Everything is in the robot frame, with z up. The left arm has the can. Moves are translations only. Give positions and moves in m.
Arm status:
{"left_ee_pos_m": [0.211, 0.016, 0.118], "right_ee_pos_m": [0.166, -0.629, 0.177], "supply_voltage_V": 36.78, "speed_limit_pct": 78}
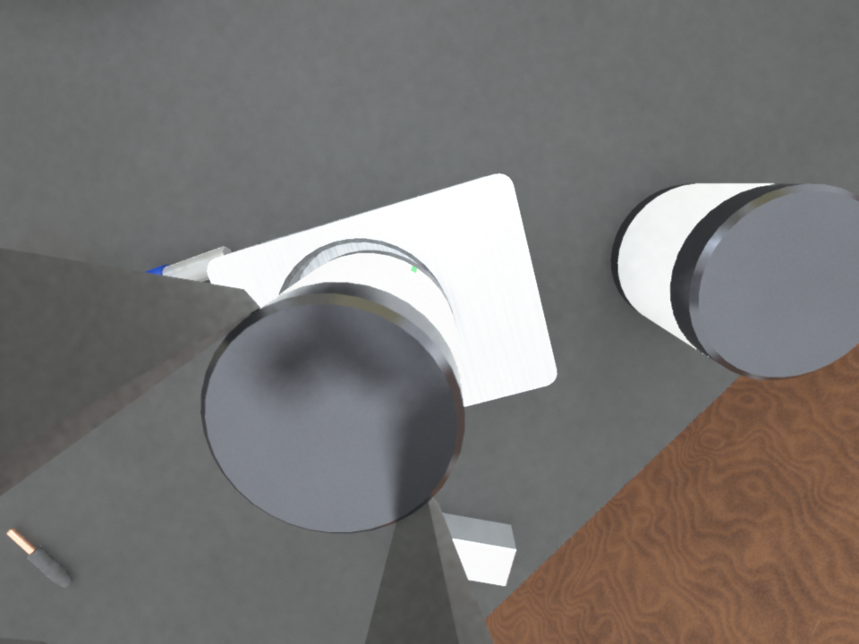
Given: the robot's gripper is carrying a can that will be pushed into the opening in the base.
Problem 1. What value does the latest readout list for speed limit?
78%

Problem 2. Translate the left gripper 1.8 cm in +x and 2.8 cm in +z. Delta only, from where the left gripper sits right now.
[0.018, 0.000, 0.028]
